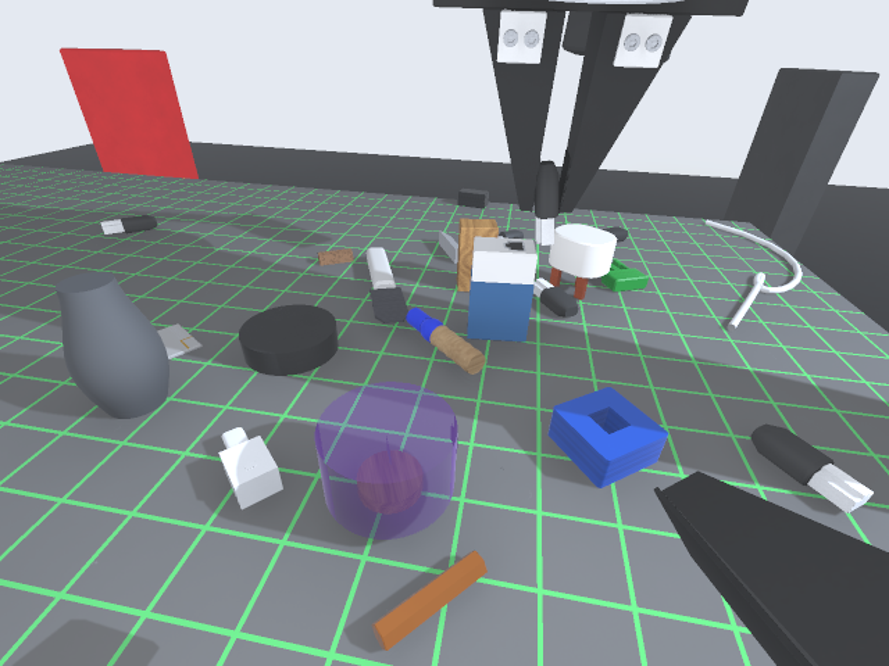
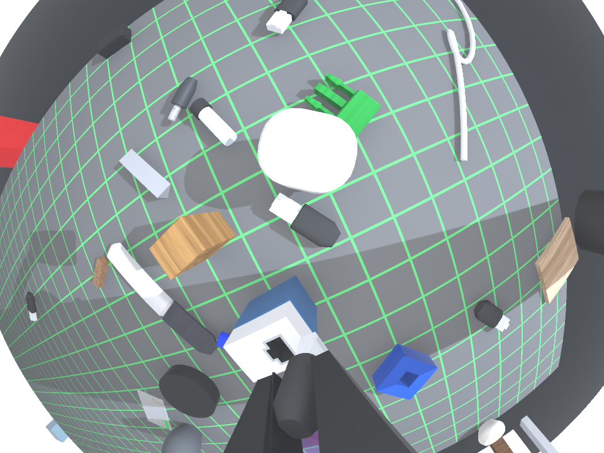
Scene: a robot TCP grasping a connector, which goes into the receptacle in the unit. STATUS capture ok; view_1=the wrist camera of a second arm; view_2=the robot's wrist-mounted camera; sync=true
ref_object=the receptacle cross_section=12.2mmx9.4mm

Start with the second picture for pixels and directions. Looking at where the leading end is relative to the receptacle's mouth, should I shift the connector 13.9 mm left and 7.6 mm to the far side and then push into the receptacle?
Not yet. Tilt the connector's rear end 7° right and 4° to the near side, pivoting on its leading end. Then make that move, and slide it straight in.
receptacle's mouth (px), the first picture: (516, 246)
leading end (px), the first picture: (546, 241)
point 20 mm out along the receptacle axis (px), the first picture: (520, 210)
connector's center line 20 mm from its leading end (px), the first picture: (546, 205)
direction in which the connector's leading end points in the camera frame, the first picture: [0.11, 0.85, 0.51]
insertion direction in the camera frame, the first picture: [-0.03, 0.84, 0.54]
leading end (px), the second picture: (315, 344)
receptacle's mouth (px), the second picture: (280, 350)
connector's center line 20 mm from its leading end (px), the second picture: (307, 379)
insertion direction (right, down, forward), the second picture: [0.04, -0.11, 0.99]
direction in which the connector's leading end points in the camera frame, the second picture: [0.18, -0.16, 0.97]
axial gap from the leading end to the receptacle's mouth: 4.2 mm
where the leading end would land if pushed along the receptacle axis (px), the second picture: (315, 339)
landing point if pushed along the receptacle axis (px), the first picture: (545, 249)
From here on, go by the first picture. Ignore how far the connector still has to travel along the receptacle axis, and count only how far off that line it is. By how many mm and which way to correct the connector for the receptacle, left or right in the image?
15.8 mm left
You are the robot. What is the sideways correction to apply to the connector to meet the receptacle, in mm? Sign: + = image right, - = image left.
-15.8 mm
